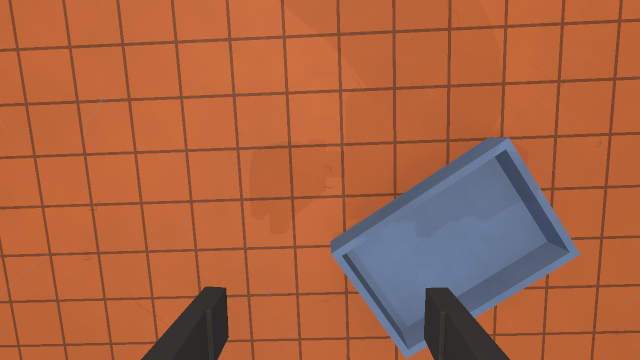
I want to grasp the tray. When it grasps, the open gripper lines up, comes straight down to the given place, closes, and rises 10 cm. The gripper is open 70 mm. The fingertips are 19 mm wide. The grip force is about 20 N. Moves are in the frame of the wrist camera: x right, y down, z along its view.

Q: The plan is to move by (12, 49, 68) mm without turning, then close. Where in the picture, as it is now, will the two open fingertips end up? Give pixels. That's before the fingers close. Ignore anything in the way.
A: (281, 350) and (406, 351)

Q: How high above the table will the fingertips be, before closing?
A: 14 mm

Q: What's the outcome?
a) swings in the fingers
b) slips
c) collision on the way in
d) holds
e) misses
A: c

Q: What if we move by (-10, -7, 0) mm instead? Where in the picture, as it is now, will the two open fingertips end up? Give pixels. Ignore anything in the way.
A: (199, 292) and (395, 293)

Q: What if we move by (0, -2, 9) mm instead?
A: (234, 298) and (416, 299)

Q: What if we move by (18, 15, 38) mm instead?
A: (289, 310) and (438, 311)
